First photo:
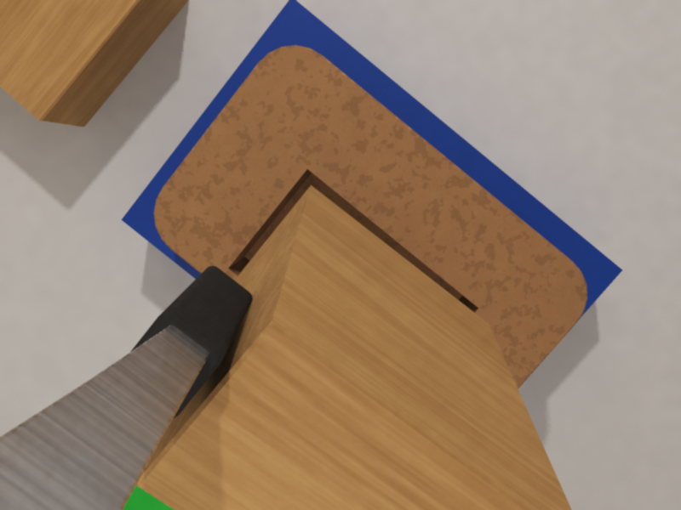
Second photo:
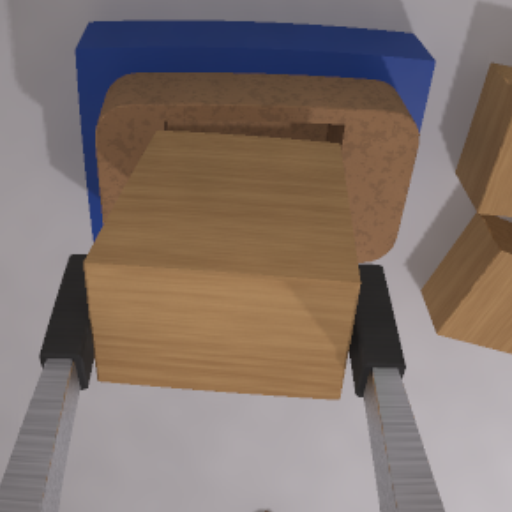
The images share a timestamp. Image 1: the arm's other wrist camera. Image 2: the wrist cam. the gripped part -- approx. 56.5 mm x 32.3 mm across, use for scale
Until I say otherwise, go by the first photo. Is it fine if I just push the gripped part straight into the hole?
No. Tilt the gripped part's rear end 11° up in the image, pivoting on its leading end. Shift the gripped part 2 mm left and 2 mm up in the image. Then slide it straight in.
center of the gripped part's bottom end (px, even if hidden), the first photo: [360, 303]
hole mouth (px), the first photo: [353, 288]
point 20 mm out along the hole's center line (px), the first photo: [351, 302]
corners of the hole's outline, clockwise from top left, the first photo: [307, 168], [478, 308], [397, 403], [228, 268]
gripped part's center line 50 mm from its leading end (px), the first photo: [362, 407]
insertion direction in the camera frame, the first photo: [0.04, -0.12, 0.99]
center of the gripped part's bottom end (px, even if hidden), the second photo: [245, 182]
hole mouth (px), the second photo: [252, 166]
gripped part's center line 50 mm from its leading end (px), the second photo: [230, 263]
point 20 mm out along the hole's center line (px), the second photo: [256, 199]
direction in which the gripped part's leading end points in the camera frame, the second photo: [0.00, -0.59, 0.80]
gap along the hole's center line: 10 mm
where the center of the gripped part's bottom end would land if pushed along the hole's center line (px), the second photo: [243, 165]
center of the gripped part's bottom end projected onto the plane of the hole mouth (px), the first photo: [361, 295]
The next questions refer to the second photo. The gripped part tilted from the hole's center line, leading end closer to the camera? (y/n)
no
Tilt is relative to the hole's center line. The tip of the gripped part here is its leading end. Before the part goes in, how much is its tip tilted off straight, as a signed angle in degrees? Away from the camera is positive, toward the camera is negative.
+9°
